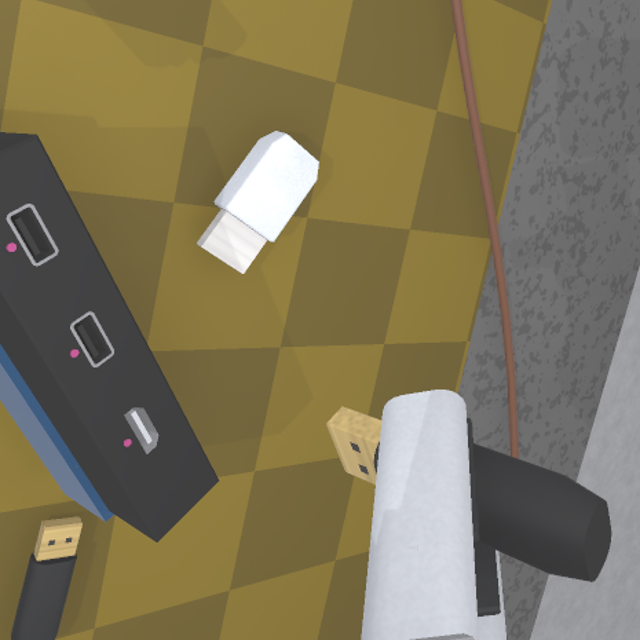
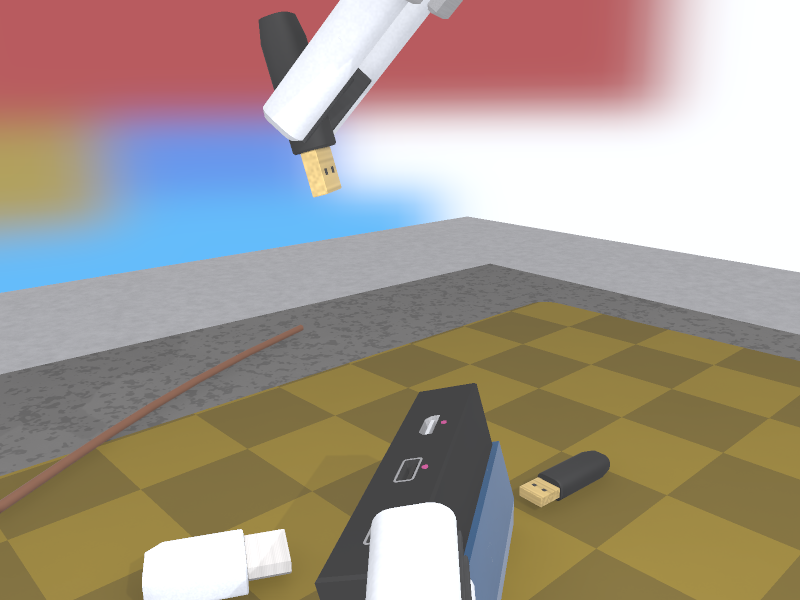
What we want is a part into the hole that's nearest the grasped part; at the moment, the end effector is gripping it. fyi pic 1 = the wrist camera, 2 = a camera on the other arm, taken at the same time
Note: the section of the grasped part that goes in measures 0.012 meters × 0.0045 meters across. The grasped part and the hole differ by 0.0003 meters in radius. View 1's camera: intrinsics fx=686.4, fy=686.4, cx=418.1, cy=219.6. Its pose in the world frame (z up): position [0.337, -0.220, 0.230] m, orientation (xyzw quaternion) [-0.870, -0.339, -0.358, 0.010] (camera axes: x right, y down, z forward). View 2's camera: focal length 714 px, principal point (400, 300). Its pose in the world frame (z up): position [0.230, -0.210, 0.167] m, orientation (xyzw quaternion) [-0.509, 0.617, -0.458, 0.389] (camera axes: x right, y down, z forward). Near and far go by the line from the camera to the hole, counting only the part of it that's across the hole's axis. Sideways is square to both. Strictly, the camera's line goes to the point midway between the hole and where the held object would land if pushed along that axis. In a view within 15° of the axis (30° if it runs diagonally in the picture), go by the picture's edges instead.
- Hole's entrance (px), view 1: (92, 339)
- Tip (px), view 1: (343, 439)
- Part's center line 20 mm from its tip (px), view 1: (435, 475)
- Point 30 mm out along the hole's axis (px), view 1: (162, 367)
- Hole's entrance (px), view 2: (408, 469)
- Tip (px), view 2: (327, 192)
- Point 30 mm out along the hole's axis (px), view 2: (381, 377)
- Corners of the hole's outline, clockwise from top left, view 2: (405, 460), (420, 458), (411, 479), (395, 481)
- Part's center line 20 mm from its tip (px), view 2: (306, 120)
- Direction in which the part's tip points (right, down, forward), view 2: [0.26, 0.94, 0.21]
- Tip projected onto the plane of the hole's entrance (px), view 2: (408, 469)
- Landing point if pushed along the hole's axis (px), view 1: (92, 339)
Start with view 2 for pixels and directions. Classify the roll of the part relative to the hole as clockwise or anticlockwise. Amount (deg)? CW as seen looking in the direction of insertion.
0 degrees
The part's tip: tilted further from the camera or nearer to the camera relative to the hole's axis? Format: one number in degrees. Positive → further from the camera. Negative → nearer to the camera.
0
